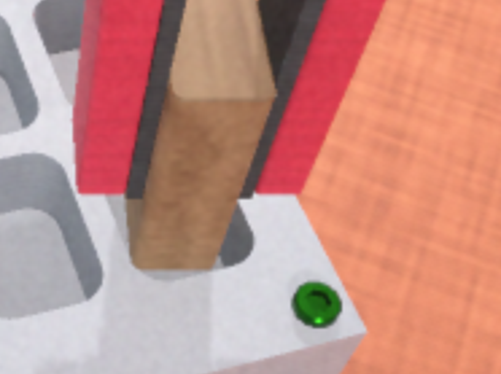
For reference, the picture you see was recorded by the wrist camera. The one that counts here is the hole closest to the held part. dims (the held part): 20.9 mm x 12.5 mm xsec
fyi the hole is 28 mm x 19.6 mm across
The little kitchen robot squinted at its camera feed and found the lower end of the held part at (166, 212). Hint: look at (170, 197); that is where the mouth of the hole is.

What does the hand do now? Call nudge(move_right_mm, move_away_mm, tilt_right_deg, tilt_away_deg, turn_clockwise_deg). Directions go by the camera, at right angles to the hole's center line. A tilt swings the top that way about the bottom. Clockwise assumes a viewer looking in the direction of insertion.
nudge(0.0, 3.7, 0, 0, -15)

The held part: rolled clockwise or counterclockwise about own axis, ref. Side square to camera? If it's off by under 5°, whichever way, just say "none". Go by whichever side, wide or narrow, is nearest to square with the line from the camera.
counterclockwise
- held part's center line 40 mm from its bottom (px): (213, 35)
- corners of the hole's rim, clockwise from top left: (82, 140), (195, 115), (265, 258), (142, 288)
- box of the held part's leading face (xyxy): [120, 156, 216, 272]
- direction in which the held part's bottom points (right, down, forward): [0.00, 0.59, 0.81]
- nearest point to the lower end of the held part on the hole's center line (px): (171, 193)
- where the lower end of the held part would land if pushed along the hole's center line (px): (165, 216)
